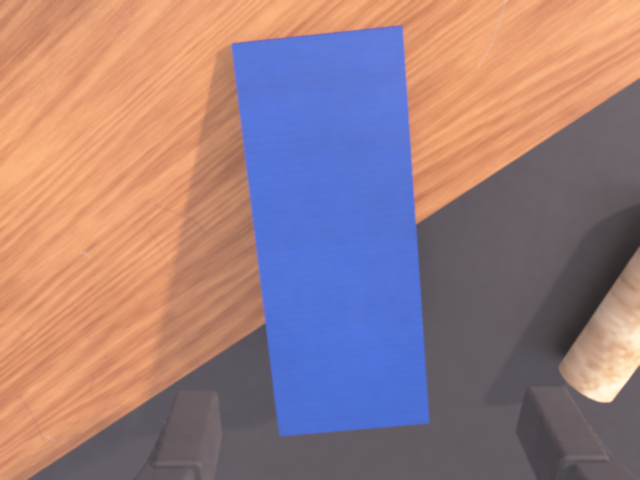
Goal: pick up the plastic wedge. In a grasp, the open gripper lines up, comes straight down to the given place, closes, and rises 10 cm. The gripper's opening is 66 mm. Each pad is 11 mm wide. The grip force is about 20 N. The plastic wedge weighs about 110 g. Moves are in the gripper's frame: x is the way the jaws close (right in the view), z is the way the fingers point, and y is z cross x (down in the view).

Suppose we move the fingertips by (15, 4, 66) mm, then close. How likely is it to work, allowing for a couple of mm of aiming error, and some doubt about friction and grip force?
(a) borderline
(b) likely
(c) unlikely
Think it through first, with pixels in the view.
Open fingertips: (295, 275) and (492, 273)
Their height above the table: 12 mm
Way in: a finger hits the plastic wedge at (290, 317).
Answer: c
